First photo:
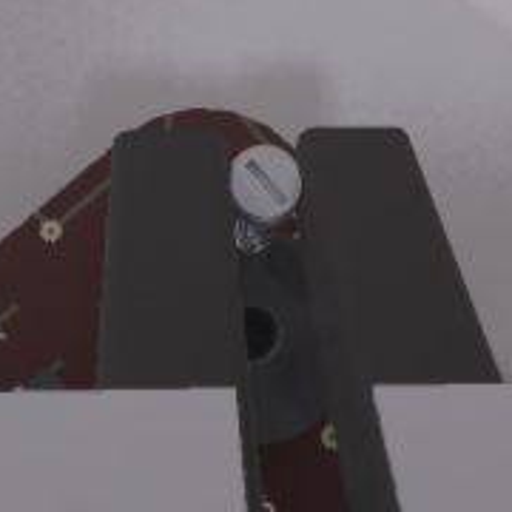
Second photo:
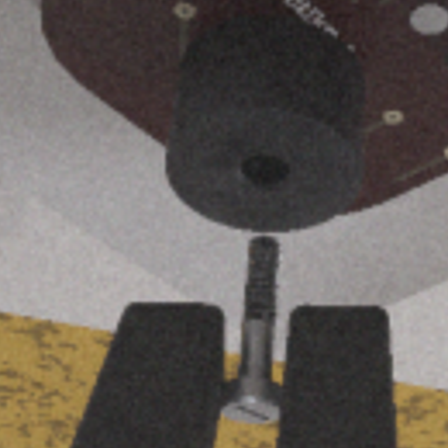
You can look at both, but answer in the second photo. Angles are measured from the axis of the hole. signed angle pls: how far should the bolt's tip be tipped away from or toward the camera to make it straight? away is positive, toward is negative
+9.5°
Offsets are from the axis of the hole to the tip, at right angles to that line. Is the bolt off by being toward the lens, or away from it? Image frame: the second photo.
Away from the lens, 7.6 mm.
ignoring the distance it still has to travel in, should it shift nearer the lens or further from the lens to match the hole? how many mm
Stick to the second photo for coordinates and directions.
nearer the lens, 7.6 mm
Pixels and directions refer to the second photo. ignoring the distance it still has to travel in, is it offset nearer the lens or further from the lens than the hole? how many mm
further from the lens, 7.6 mm
